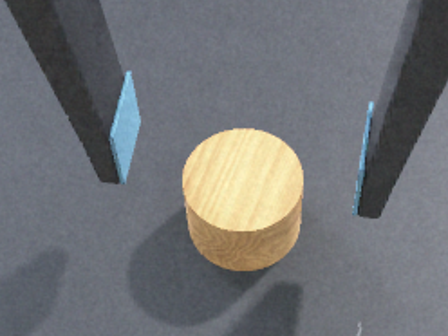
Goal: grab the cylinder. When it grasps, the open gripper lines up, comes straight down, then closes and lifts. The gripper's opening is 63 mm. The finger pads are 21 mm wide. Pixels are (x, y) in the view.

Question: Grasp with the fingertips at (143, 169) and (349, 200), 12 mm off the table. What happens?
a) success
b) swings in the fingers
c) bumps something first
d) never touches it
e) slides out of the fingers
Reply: a
